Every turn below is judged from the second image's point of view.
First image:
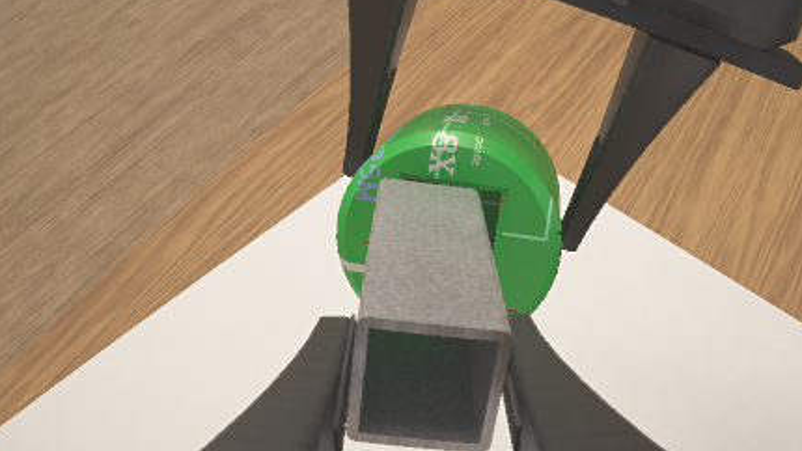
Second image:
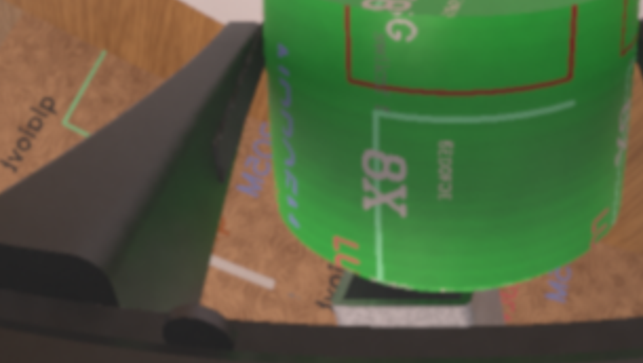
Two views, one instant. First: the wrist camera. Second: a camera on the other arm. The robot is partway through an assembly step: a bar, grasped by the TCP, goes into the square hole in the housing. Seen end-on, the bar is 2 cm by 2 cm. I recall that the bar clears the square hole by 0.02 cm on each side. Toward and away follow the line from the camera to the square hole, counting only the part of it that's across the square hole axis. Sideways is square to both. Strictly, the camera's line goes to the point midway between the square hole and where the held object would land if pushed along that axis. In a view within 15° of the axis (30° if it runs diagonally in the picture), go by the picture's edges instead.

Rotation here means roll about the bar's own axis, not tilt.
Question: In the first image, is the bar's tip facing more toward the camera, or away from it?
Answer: Away
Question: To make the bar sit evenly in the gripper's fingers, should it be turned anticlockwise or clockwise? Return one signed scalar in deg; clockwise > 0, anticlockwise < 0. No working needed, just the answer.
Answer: 8
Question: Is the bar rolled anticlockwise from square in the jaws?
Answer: Yes
